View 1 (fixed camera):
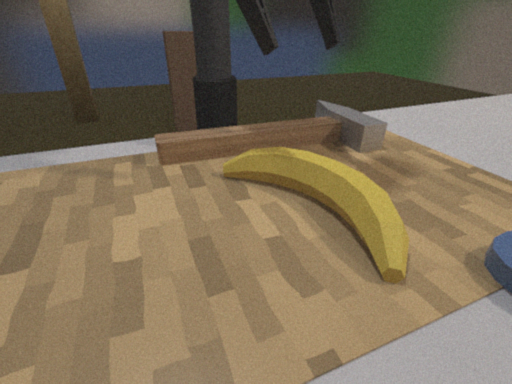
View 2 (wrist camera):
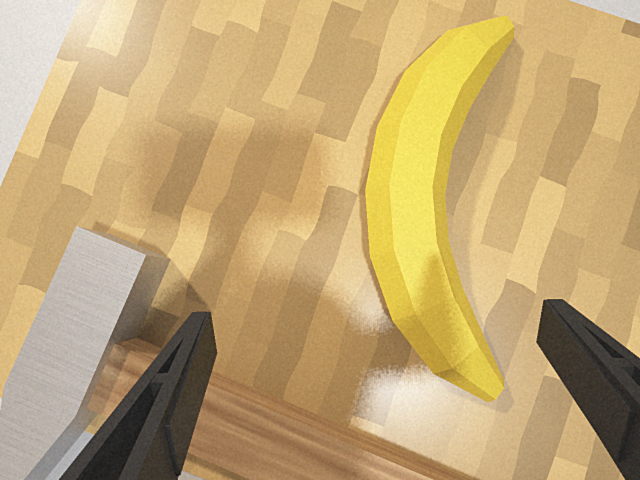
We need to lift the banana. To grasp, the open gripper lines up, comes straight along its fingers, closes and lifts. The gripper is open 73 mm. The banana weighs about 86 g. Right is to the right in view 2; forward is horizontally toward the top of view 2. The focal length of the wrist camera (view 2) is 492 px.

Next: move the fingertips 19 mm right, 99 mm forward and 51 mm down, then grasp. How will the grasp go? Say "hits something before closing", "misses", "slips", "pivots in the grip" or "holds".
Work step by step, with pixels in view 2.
Open fingertips: [309, 29] and [521, 19]
Their height above the table: 49 mm
Way in: clear.
Between the pads: nothing. They close 28 mm short of it.
Answer: misses

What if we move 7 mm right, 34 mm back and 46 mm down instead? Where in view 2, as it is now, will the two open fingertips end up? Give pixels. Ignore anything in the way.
[268, 427] and [503, 420]

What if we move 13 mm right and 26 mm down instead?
[283, 323] and [548, 314]

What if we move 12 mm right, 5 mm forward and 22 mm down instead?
[279, 307] and [551, 297]

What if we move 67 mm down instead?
[257, 315] and [459, 307]

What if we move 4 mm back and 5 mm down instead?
[219, 346] and [530, 336]

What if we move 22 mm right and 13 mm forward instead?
[313, 272] and [637, 260]
